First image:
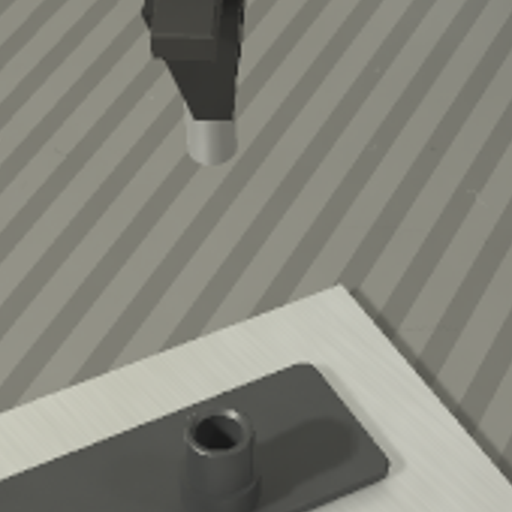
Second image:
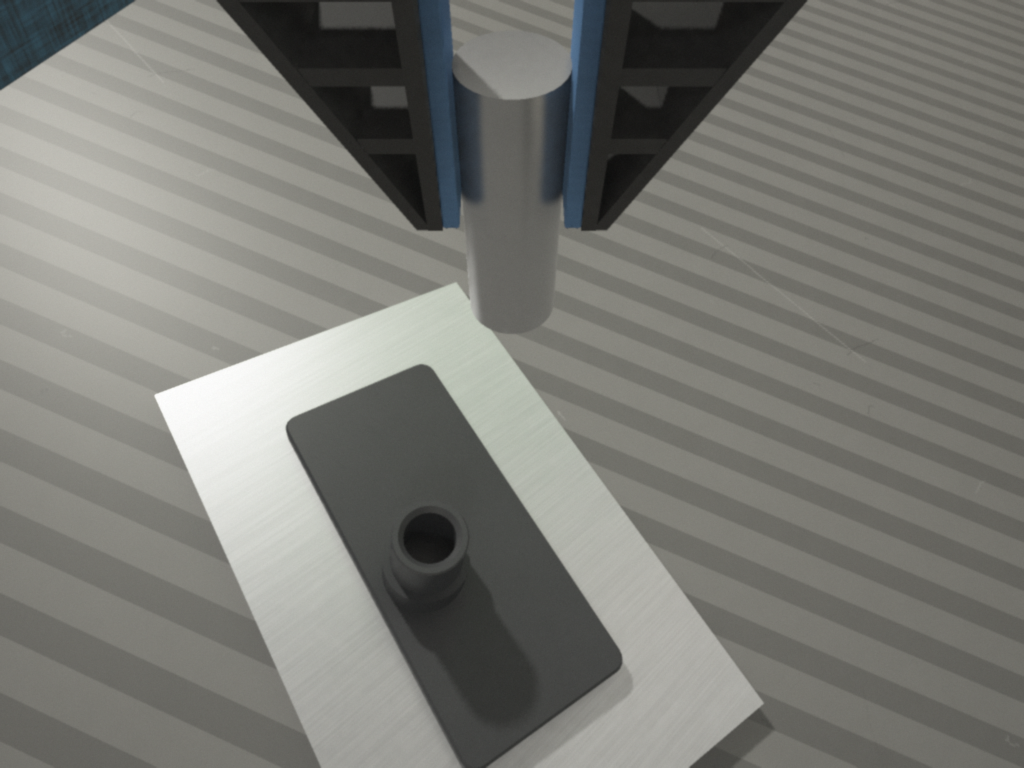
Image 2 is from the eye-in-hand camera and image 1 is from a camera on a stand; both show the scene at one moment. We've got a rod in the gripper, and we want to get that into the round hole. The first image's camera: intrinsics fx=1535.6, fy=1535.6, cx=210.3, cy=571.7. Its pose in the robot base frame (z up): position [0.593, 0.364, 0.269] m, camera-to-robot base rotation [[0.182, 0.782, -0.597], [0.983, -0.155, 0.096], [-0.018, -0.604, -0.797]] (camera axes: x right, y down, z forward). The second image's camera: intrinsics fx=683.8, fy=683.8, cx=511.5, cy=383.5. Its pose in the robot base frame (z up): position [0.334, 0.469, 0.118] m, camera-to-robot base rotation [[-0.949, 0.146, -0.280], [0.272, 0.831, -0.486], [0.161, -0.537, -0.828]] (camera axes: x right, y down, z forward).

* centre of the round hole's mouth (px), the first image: x=218, y=429
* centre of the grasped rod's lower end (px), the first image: x=212, y=146
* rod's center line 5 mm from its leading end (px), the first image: x=211, y=130
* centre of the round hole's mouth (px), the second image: x=430, y=535
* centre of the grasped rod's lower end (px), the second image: x=512, y=301
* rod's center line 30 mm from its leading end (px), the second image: x=512, y=105
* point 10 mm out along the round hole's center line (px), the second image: x=433, y=520
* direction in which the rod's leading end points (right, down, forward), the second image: [0.00, 0.55, 0.83]
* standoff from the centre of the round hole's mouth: 90.0 mm
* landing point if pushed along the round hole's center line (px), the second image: x=453, y=534
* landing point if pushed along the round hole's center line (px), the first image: x=218, y=414
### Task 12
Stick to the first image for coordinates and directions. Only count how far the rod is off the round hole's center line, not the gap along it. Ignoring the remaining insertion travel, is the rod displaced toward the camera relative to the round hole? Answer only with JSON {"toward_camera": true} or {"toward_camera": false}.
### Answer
{"toward_camera": false}
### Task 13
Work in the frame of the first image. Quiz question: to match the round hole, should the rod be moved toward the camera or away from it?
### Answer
Toward it
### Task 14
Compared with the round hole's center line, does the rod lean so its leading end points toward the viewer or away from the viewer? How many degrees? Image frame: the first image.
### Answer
away, 9 degrees
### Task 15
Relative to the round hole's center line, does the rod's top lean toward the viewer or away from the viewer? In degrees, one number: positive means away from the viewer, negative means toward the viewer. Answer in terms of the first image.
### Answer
-9
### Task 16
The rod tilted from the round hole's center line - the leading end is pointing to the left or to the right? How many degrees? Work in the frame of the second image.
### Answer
right, 9 degrees
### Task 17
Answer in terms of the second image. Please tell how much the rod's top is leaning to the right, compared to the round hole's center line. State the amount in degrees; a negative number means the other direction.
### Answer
-9
